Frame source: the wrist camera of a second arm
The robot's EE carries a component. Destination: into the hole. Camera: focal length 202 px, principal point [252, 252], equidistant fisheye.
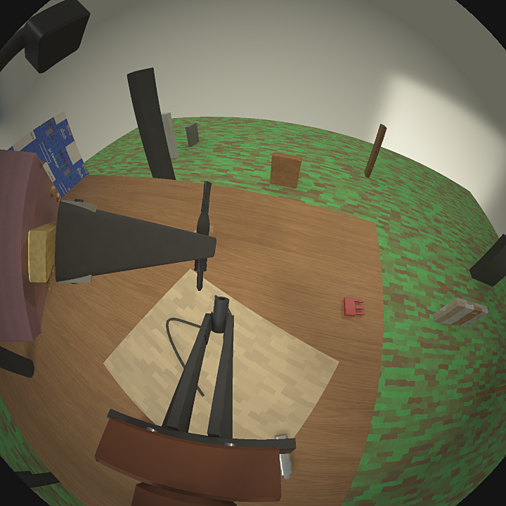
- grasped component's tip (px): [199, 290]
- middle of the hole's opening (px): [222, 298]
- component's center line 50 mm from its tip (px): [203, 224]
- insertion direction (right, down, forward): [-0.15, 0.99, 0.07]
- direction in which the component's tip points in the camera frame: [-0.09, 0.99, 0.09]
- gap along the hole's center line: 0.003 m
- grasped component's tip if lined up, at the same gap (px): [222, 295]
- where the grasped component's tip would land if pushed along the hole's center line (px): [199, 293]

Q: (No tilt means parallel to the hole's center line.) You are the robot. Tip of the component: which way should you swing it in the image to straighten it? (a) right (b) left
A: b

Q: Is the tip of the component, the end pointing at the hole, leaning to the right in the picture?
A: Yes

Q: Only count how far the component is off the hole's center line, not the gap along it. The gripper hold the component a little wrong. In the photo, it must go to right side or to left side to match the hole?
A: Right side

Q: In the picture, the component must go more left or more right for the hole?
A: More right

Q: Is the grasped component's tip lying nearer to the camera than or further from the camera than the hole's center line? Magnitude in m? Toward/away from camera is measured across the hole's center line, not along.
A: Can't tell exactly from this view: somewhere between 0.002 m further and 0.012 m further. I'd look again from closer, or from another side.
